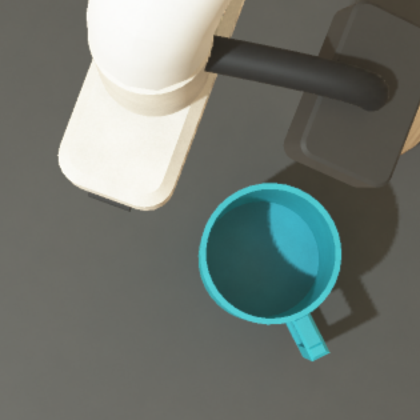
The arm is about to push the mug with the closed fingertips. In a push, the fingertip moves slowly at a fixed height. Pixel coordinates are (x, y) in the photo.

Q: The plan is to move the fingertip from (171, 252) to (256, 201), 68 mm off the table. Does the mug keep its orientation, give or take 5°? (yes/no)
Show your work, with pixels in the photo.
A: In the photo, it goes mostly right.
The center of mass is at (268, 265). Projected to the push's height, it's at (272, 263).
The push's line passes above the center of mass.
Pushing right, above the center of mass, turns it clockwise.
Answer: no
